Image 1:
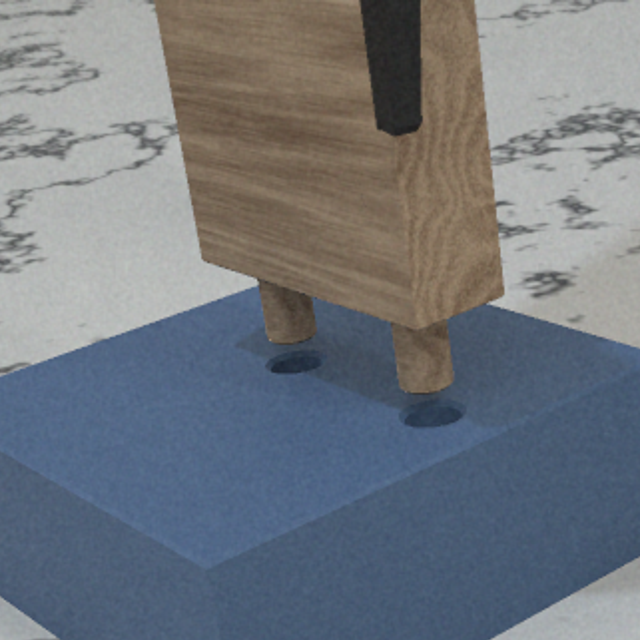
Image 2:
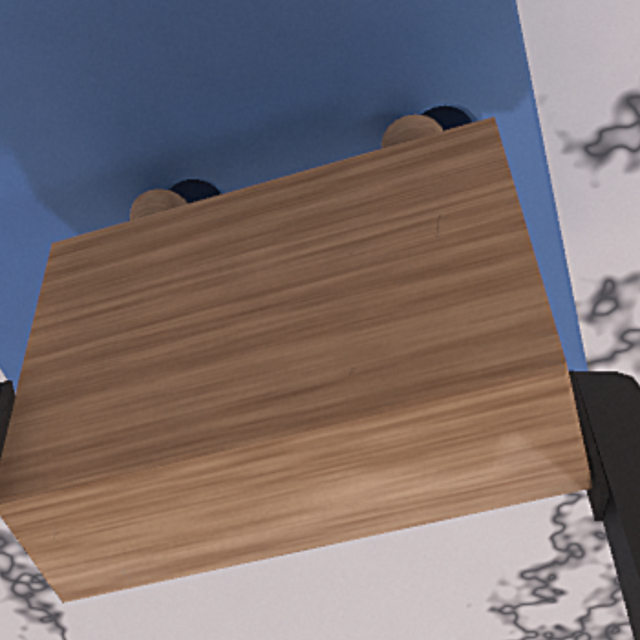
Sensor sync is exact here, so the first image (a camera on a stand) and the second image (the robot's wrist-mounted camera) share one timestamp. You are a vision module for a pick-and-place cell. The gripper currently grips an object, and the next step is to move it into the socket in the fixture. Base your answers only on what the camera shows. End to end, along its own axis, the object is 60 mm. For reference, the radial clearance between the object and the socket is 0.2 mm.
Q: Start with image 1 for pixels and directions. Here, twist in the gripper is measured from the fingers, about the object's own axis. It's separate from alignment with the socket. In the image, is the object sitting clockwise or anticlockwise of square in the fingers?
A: anticlockwise

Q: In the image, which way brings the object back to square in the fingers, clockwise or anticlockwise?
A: clockwise

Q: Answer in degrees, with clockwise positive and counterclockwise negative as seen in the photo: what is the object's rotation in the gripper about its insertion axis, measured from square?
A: -17°

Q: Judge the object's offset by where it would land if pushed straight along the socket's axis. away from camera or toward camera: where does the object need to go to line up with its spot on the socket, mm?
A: toward camera, 4.6 mm

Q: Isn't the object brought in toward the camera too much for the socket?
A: No
